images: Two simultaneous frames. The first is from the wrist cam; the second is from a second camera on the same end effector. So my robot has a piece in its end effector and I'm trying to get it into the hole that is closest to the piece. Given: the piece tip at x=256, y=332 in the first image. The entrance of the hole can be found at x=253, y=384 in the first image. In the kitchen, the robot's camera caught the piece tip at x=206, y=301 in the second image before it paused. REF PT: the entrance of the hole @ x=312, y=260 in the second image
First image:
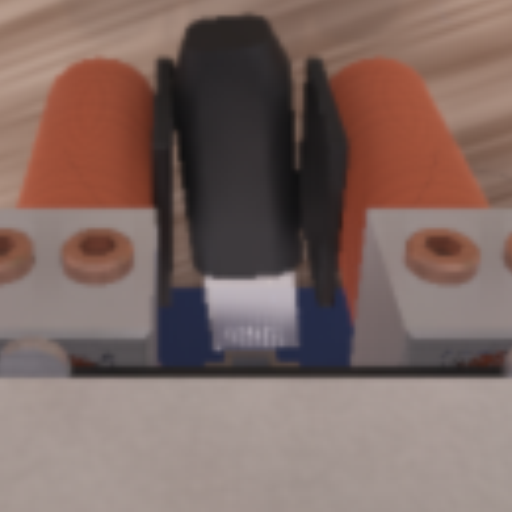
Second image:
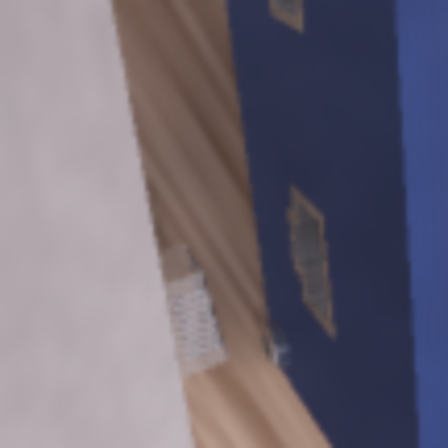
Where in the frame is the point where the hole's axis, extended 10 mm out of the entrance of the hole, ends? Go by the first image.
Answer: x=255, y=332
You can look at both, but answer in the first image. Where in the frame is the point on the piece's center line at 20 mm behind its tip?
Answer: x=244, y=217
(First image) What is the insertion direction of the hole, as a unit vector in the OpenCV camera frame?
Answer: [0.00, 0.88, 0.48]
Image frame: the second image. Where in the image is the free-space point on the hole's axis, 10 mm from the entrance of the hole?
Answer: x=220, y=283
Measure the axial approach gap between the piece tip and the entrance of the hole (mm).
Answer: 12 mm
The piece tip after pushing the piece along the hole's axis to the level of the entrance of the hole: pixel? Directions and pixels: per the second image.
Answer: x=321, y=272
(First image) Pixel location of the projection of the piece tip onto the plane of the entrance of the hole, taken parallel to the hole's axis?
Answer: x=252, y=396
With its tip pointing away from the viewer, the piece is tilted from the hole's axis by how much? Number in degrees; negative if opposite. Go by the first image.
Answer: 3
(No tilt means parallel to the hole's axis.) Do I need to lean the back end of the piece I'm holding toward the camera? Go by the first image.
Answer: No.
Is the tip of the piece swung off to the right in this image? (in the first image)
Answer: Yes.
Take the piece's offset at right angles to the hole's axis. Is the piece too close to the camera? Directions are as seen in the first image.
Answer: Yes.
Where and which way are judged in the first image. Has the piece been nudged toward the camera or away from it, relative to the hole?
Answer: Toward it
